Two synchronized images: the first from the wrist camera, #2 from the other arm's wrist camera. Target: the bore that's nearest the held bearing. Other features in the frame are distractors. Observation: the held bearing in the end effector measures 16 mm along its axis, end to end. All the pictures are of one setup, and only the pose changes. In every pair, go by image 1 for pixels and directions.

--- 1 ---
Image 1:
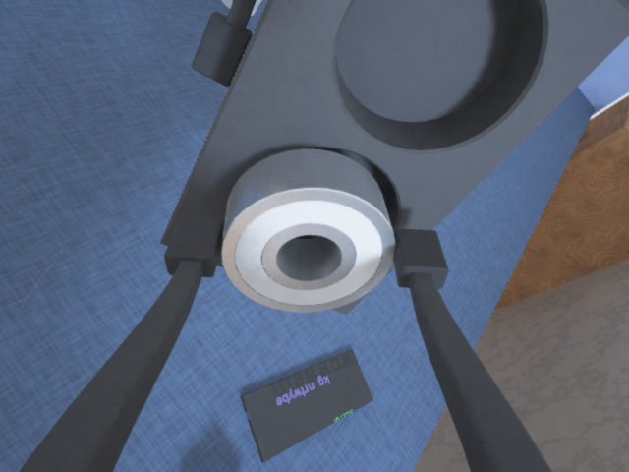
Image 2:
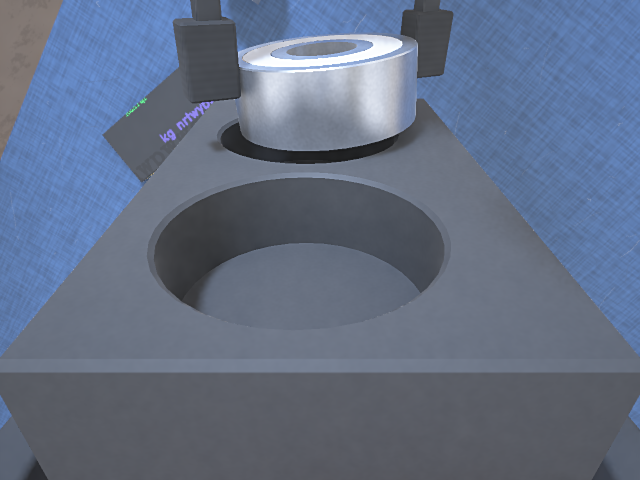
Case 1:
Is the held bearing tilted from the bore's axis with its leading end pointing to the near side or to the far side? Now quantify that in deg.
Near side, 1°

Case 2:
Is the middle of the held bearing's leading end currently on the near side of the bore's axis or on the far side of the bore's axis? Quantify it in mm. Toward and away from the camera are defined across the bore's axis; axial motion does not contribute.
Near side, 2.3 mm
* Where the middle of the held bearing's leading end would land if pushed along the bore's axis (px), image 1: (306,210)

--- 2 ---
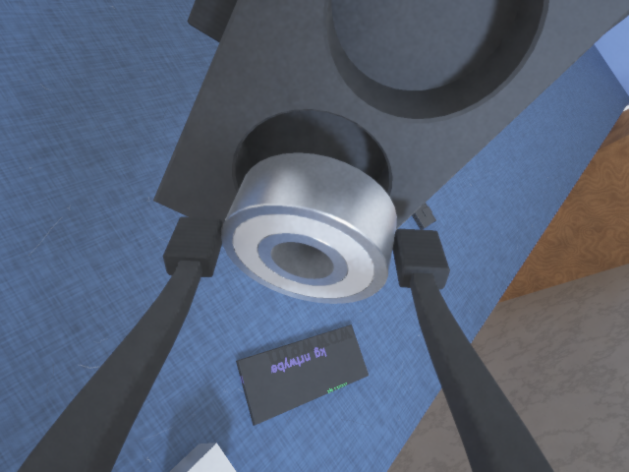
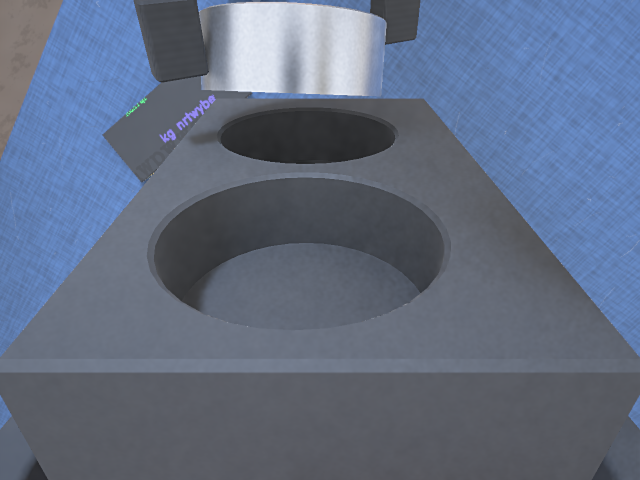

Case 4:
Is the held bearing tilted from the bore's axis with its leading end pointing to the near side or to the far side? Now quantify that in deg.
Near side, 11°

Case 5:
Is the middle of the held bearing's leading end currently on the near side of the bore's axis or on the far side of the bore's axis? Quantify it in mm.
Far side, 2.8 mm
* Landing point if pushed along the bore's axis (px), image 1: (319,192)

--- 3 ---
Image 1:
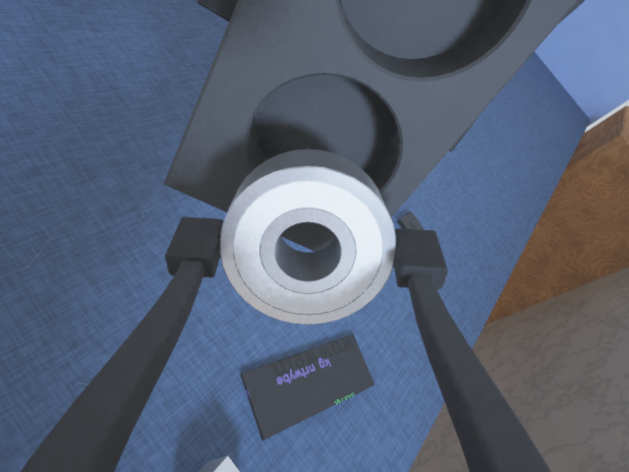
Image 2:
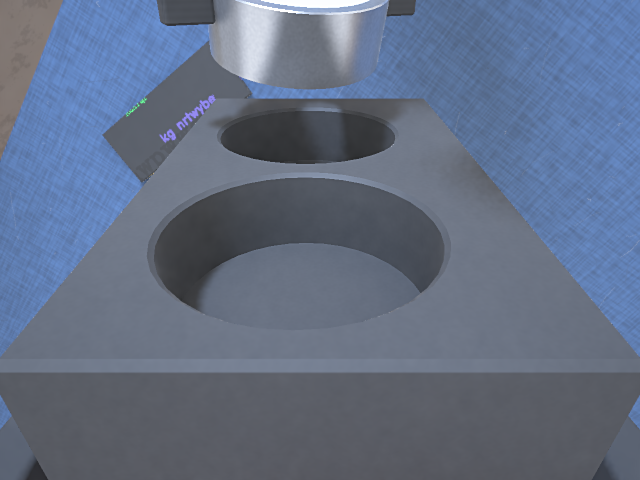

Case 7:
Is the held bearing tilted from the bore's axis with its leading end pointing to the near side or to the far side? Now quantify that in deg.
Far side, 14°

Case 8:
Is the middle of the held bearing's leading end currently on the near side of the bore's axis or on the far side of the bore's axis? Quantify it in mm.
Far side, 14.0 mm
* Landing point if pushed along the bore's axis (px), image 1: (310,192)

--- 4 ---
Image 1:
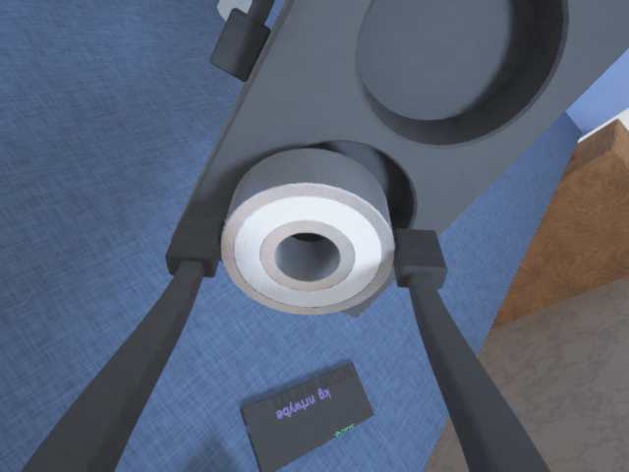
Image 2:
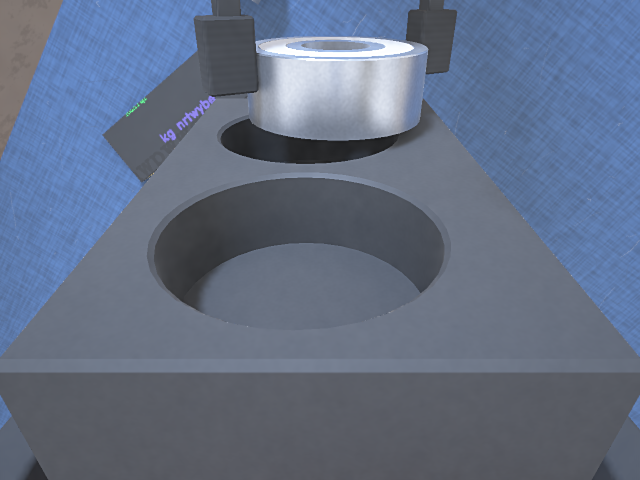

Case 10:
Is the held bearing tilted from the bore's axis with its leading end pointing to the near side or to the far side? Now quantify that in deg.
0°

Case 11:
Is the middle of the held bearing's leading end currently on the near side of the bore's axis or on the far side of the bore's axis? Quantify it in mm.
Near side, 0.6 mm
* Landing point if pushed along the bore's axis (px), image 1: (309,211)

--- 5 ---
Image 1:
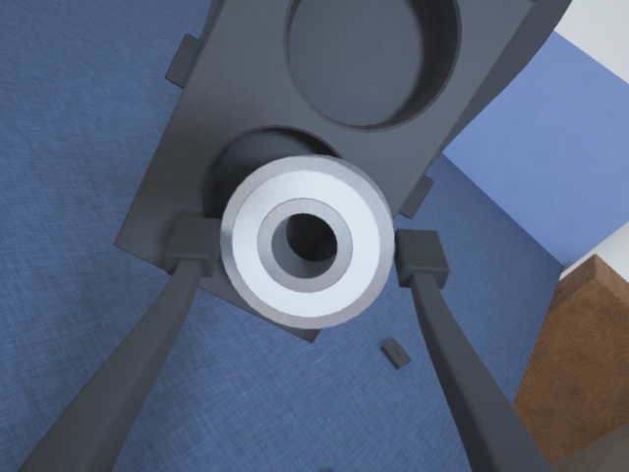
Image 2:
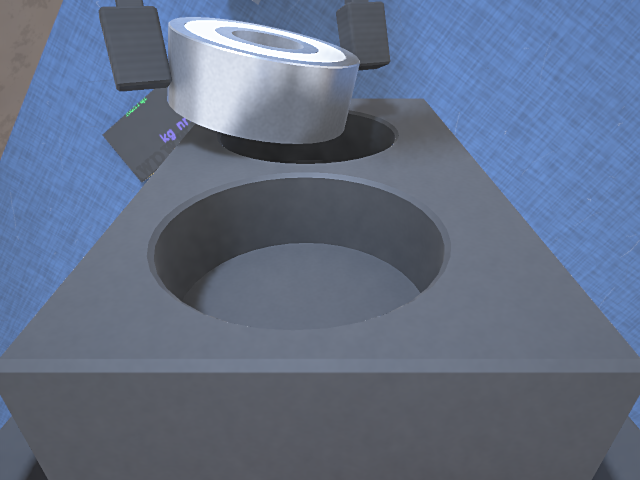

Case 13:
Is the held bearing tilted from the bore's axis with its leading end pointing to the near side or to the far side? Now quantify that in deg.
Far side, 5°

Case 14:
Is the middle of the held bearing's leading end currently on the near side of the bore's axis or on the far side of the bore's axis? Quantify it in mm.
Far side, 4.8 mm
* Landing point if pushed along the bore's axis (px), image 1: (314,227)
